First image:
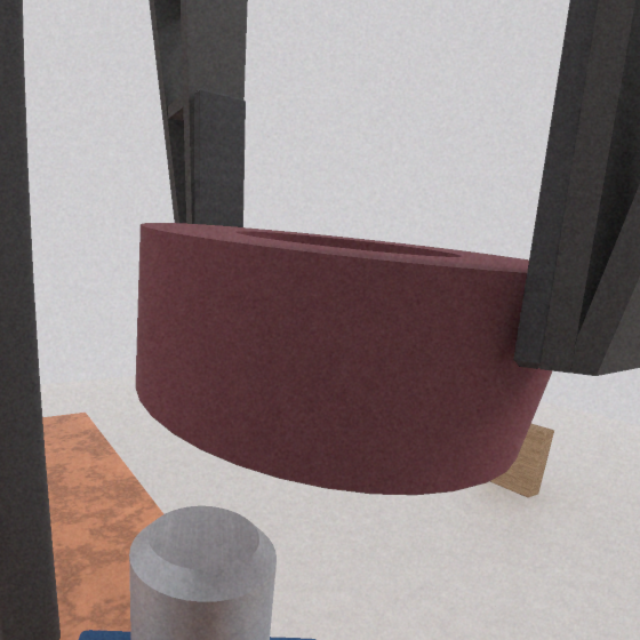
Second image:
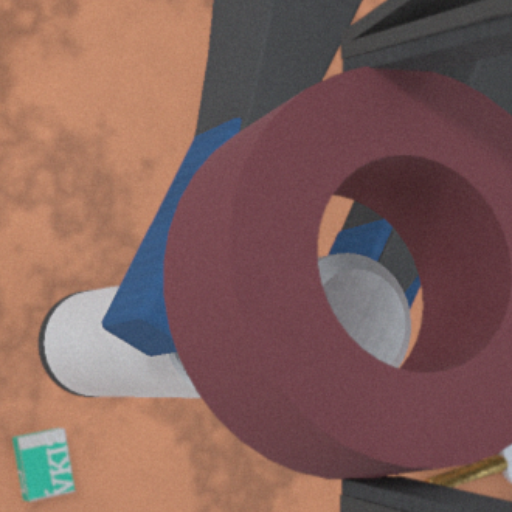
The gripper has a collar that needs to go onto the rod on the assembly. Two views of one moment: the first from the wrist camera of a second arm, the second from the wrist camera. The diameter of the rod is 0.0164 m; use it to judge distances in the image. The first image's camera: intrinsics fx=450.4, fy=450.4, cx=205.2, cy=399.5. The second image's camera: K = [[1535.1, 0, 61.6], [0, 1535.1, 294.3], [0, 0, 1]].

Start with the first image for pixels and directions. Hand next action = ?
Swing the collar's back end 4° left and 6° to the far side, pivoting on its leading end. Shift the collar 11 mm left and 5 mm to the near side. Then slide it straight on.
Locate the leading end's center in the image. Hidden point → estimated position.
(312, 393)
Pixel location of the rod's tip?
(203, 534)
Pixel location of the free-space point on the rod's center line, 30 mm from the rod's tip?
(213, 249)
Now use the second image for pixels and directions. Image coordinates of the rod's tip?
(358, 323)
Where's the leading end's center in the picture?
(334, 292)
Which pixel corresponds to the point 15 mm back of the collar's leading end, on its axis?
(413, 263)
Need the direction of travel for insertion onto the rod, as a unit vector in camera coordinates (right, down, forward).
[-0.33, 0.06, 0.94]
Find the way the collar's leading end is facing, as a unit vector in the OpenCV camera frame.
[-0.32, 0.18, 0.93]
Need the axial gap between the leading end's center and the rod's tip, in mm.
16 mm
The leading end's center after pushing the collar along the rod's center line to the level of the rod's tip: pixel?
(265, 301)
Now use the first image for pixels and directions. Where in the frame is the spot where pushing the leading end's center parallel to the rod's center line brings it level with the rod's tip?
(299, 520)
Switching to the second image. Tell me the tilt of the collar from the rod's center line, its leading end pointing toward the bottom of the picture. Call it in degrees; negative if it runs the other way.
7
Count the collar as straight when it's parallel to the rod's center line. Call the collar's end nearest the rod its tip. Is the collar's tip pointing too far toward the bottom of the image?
Yes
